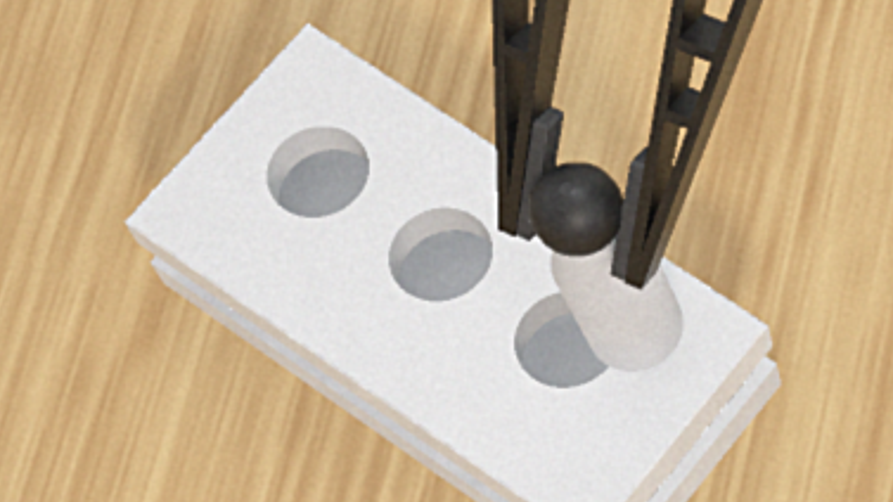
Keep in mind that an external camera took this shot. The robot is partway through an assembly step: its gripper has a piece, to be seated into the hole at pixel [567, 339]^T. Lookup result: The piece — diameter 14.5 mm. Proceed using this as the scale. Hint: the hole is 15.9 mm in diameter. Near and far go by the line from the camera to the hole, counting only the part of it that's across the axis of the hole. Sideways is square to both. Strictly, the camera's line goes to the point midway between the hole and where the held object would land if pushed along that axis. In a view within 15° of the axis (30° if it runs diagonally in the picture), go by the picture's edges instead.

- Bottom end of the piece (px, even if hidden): [636, 327]
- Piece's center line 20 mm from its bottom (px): [608, 273]
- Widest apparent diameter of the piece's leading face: 91 px
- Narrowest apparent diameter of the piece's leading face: 81 px
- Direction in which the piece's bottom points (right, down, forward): [0.09, 0.39, 0.92]
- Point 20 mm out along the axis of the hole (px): [545, 281]
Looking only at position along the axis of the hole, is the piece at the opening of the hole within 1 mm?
Yes
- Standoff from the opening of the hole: 1 mm
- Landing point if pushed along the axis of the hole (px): [636, 329]
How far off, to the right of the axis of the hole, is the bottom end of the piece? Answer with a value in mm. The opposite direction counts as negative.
+10
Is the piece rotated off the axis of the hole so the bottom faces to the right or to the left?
Right
